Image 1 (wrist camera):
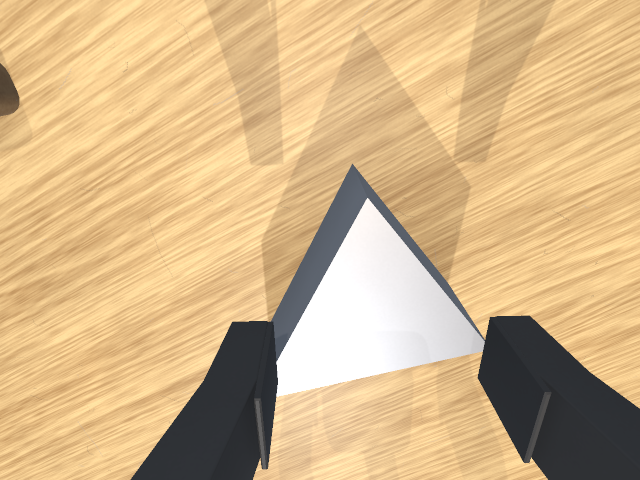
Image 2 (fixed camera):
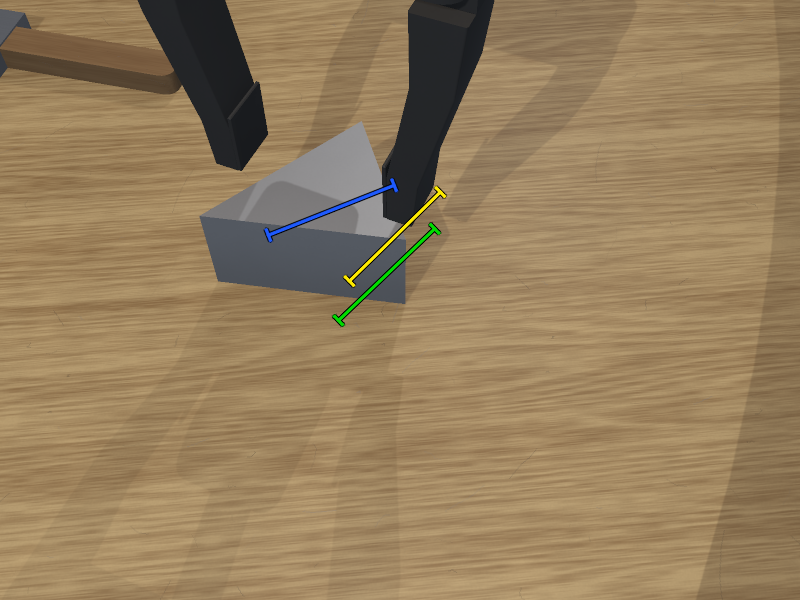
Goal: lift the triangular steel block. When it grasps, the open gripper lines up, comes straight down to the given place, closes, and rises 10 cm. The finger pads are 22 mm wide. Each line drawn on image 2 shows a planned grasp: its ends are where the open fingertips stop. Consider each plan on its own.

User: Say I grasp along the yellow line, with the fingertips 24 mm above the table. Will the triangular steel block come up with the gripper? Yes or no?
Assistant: No

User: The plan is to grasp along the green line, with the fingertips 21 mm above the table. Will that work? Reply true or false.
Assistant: false
